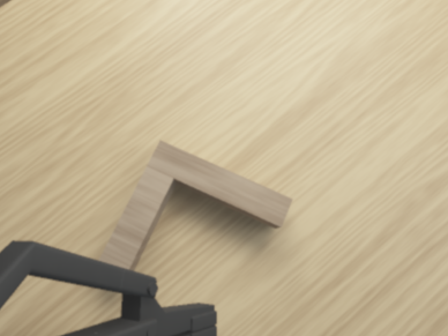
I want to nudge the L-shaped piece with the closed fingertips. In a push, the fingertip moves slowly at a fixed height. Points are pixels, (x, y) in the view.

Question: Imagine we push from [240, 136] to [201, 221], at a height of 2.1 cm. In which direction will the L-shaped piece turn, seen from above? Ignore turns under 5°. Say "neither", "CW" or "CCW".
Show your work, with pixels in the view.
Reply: In the view, it goes mostly down.
The center of mass is at [185, 200].
The push's line passes right of the center of mass.
Pushing down, right of the center of mass, turns it clockwise.
Answer: CW
